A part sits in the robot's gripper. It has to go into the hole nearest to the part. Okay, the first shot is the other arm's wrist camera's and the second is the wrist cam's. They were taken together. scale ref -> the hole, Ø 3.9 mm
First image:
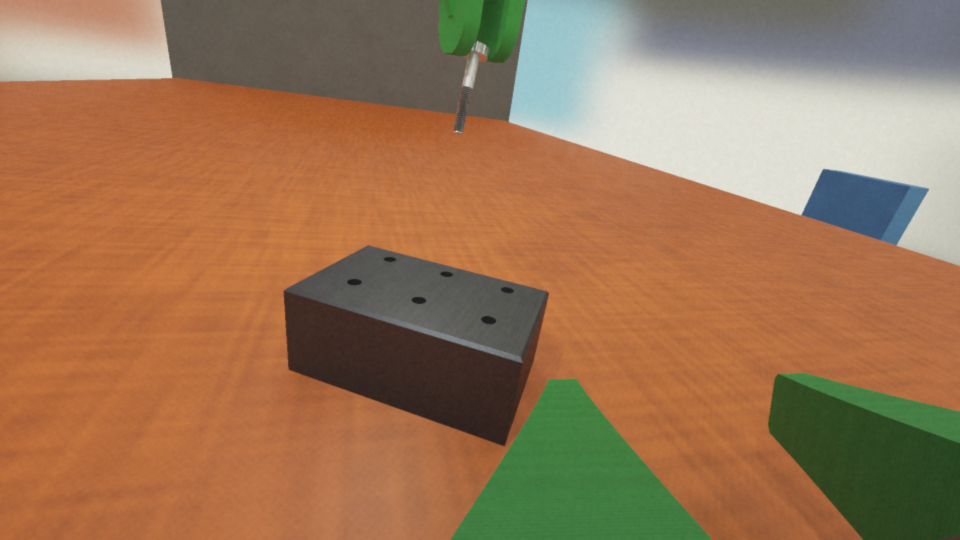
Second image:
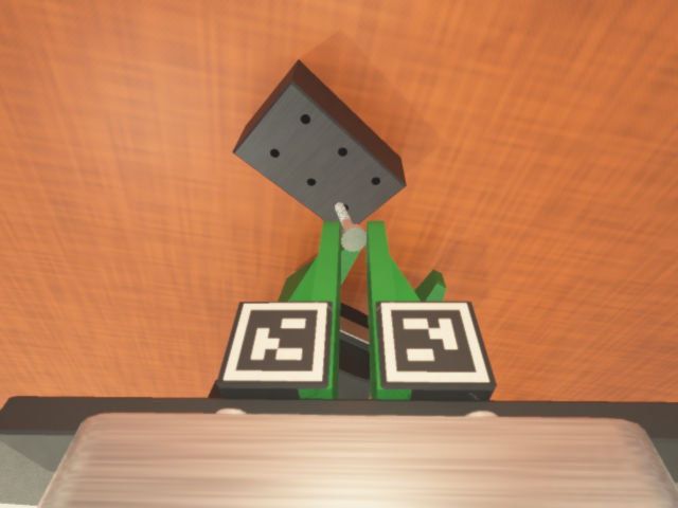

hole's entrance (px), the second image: [342, 152]
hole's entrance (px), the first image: [446, 274]

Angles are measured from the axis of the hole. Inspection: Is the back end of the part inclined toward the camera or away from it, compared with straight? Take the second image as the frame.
The back end is inclined 13° toward the camera.

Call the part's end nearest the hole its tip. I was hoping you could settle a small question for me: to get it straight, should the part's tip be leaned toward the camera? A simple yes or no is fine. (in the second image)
Yes
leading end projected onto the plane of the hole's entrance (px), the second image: [341, 146]
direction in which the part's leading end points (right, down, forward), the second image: [-0.18, -0.50, 0.85]

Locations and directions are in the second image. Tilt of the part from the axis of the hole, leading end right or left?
left

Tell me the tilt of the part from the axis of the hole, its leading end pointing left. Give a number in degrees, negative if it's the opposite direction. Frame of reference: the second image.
+11
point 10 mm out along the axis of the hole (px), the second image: [342, 164]
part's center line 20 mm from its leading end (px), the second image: [352, 236]
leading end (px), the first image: [457, 133]

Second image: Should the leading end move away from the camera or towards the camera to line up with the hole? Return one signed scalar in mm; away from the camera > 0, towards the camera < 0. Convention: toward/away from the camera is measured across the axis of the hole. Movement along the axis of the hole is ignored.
+2.4
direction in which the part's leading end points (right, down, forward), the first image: [-0.22, 0.97, 0.12]
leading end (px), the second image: [339, 206]
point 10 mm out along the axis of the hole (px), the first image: [450, 243]

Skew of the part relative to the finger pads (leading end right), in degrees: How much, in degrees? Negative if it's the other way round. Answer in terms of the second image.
-12
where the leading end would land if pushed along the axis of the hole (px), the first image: [442, 271]
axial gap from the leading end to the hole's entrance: 40.4 mm

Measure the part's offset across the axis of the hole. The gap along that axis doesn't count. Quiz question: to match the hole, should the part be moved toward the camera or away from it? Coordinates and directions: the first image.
Toward it

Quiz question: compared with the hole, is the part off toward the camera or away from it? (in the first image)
Away from it
